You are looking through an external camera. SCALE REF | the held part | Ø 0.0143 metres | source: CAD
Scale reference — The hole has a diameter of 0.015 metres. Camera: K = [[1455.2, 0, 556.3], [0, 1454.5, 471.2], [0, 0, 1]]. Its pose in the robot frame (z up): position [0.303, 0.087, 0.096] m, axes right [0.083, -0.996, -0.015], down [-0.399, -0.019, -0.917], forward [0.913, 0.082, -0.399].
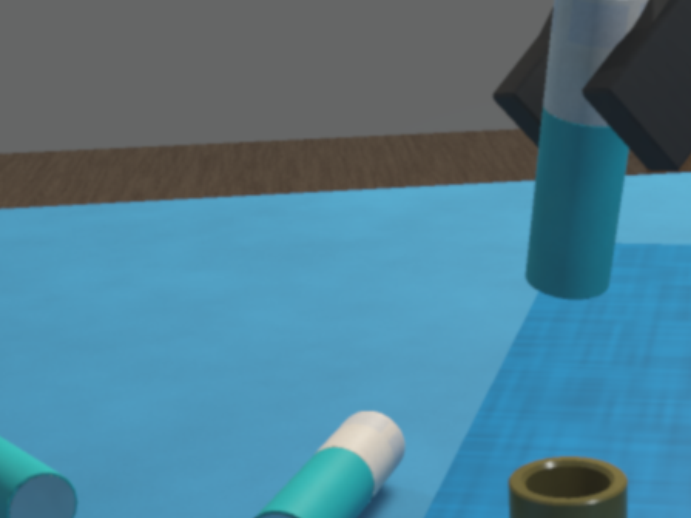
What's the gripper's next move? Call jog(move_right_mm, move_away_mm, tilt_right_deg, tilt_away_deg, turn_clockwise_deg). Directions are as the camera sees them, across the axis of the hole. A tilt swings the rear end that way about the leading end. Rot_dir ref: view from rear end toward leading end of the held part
jog(-0.3, -5.0, -7, 10, 0)
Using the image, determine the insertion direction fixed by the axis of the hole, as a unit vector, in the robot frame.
[0.00, 0.00, -1.00]
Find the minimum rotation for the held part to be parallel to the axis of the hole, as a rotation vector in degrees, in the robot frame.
[-8, 10, 0]
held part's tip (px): [567, 281]
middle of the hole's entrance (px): [567, 478]
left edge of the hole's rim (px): [525, 479]
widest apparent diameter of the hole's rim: 85 px
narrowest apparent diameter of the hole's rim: 34 px
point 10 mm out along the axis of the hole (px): [567, 425]
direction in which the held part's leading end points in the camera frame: [-0.11, 0.82, 0.55]
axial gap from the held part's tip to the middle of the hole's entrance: 0.034 m
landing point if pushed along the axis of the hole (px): [569, 467]
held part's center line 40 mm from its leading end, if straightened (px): [563, 35]
